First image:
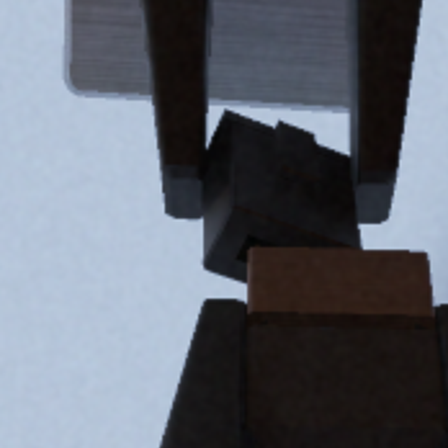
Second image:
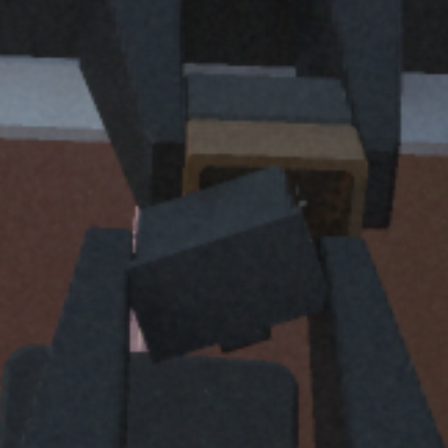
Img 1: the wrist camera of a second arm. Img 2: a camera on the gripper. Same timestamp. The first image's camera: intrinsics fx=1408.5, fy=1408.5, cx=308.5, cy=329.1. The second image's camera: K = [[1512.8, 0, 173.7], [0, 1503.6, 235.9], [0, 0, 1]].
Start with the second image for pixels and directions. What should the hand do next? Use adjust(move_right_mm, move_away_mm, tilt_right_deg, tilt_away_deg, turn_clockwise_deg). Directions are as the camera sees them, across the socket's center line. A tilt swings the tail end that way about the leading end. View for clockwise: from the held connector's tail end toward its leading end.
adjust(5.3, 0.5, 0, 10, 22)

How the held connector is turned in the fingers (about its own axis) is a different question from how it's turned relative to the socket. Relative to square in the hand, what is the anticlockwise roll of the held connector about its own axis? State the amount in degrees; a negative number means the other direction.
22
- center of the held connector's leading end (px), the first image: [283, 261]
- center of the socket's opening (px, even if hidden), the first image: [335, 290]
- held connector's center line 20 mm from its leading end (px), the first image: [276, 166]
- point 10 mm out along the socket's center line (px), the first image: [333, 224]
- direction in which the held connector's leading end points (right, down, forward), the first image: [0.05, 0.58, -0.81]
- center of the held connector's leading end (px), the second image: [222, 226]
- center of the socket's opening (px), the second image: [274, 208]
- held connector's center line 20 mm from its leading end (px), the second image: [226, 289]
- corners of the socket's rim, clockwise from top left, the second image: [200, 165], [355, 171], [346, 250], [195, 245]
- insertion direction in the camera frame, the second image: [-0.01, -0.44, 0.90]
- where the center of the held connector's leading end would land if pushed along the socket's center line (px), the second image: [220, 211]
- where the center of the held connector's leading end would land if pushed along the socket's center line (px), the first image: [283, 285]

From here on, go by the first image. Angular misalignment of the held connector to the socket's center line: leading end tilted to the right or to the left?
right
